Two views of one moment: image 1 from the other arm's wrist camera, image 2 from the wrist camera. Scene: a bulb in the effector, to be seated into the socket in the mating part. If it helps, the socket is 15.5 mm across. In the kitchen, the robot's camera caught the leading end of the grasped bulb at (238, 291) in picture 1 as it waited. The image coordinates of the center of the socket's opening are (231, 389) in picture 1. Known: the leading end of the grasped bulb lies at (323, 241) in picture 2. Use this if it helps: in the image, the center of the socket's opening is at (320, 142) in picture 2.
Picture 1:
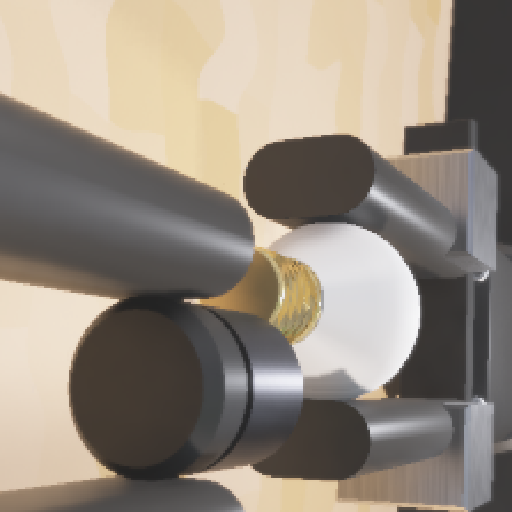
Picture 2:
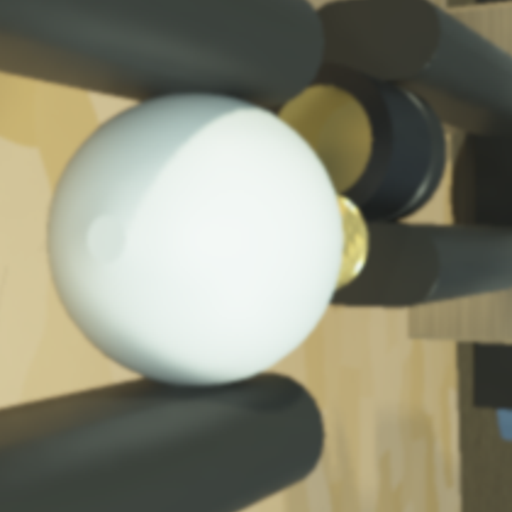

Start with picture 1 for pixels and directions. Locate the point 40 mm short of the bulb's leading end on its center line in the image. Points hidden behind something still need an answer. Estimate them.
(346, 317)
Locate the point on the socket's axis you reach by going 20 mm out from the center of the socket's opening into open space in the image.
(289, 390)
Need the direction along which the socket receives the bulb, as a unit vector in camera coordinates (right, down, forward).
[-0.43, 0.00, -0.91]
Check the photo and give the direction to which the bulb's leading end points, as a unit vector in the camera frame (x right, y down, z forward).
[-0.45, 0.00, -0.89]
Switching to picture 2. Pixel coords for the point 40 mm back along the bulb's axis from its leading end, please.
(154, 239)
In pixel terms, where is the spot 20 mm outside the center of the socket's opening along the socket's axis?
(244, 126)
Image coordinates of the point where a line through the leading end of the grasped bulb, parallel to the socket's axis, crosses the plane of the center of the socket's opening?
(324, 241)
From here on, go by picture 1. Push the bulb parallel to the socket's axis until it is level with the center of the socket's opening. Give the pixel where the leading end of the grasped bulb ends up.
(237, 291)
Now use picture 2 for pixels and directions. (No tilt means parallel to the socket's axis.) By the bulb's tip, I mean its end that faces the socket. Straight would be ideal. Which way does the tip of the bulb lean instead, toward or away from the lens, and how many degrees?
Away from the lens, 2°
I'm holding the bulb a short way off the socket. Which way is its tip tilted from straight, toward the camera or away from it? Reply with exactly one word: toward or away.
away
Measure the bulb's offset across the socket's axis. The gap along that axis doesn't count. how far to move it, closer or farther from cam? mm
farther, 2.2 mm
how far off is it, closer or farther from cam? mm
closer, 2.2 mm
